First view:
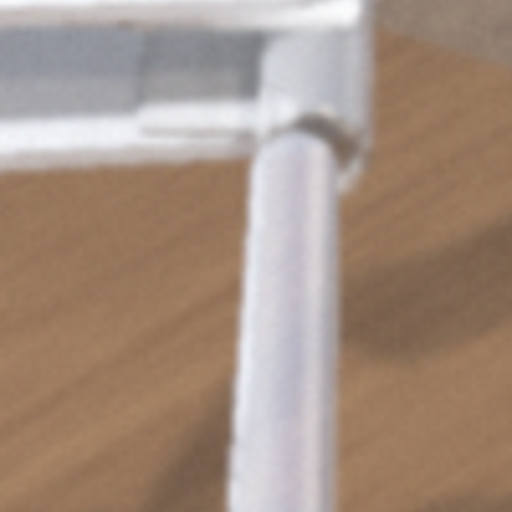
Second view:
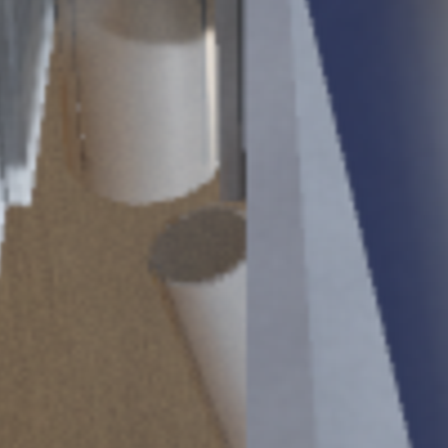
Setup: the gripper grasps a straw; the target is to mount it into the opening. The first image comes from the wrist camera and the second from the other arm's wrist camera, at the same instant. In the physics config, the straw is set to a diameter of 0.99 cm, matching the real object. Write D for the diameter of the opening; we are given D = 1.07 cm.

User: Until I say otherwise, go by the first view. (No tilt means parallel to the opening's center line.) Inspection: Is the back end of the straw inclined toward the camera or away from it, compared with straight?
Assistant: The back end is inclined 14° toward the camera.
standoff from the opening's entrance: 9 mm
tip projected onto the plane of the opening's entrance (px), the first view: (299, 124)
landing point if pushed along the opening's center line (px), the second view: (200, 165)
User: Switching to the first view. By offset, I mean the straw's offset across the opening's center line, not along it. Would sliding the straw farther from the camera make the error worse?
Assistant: No
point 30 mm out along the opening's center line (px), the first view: (305, 340)
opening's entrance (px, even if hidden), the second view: (144, 153)
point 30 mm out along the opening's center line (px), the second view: (155, 407)
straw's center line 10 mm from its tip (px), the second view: (231, 325)
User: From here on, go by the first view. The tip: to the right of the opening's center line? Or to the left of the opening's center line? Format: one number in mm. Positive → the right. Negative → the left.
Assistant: -2
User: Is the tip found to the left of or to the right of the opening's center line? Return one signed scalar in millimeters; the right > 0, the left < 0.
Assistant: -2
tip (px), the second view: (202, 245)
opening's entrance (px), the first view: (314, 158)
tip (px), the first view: (296, 176)
